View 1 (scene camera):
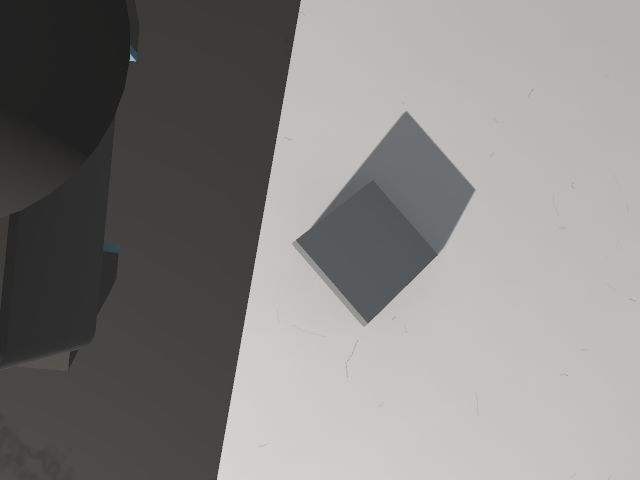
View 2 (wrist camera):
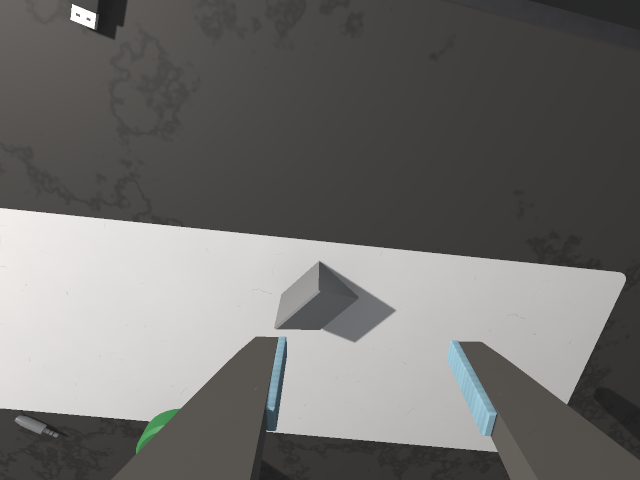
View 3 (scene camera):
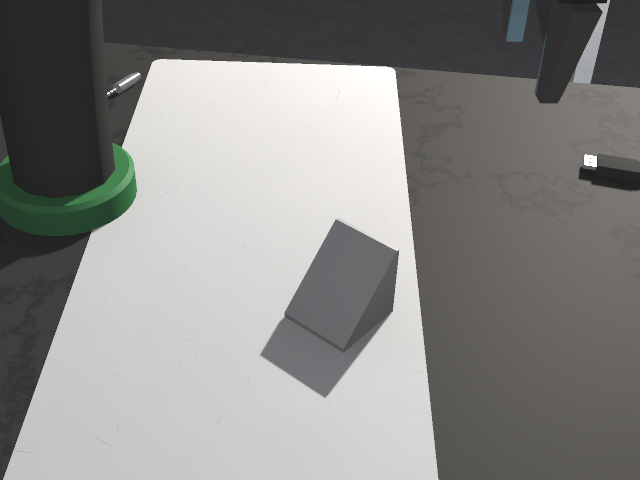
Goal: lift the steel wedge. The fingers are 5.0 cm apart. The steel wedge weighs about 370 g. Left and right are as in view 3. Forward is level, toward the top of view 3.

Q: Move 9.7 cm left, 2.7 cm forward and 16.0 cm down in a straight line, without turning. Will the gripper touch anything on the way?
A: Yes.
